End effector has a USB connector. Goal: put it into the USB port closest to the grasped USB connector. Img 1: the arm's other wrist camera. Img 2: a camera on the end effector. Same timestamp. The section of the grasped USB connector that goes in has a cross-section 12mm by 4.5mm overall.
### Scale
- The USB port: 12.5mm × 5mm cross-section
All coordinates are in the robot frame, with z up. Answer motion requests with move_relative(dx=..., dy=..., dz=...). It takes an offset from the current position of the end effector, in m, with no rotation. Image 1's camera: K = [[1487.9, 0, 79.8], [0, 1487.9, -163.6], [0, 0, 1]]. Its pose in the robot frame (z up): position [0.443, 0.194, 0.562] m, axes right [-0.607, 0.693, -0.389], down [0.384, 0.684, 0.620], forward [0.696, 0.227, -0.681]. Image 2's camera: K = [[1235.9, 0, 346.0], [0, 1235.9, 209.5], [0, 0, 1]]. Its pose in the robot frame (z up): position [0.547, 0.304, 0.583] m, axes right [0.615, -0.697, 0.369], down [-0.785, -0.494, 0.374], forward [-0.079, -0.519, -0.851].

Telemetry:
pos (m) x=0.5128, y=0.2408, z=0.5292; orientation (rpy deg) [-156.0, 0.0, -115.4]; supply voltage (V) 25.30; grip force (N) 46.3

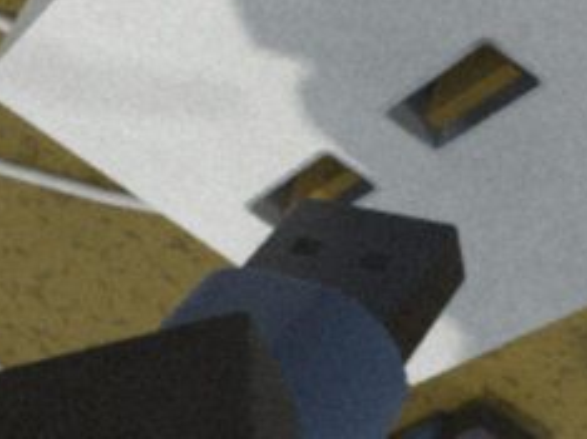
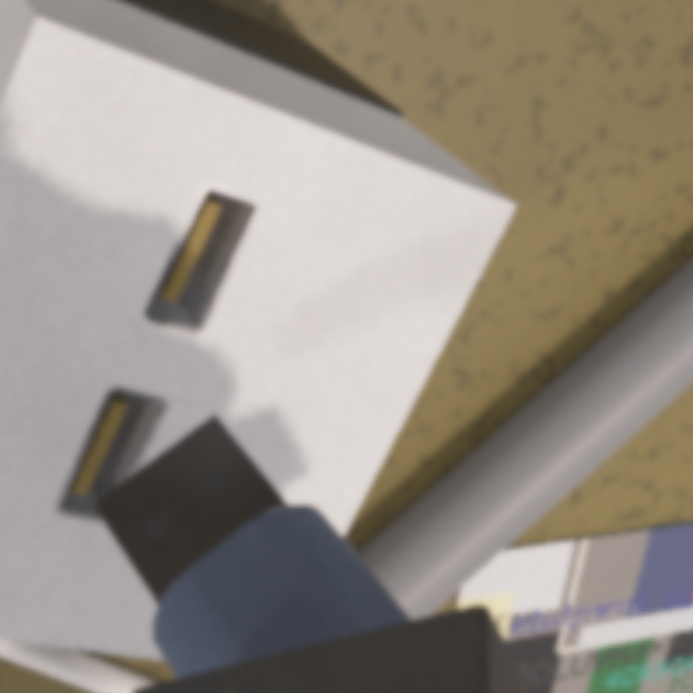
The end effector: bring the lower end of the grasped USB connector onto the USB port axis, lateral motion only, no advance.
move_relative(dx=-0.0051, dy=-0.0012, dz=0.0000)

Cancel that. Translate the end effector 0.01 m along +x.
move_relative(dx=0.0100, dy=0.0000, dz=0.0000)

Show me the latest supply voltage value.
25.30 V
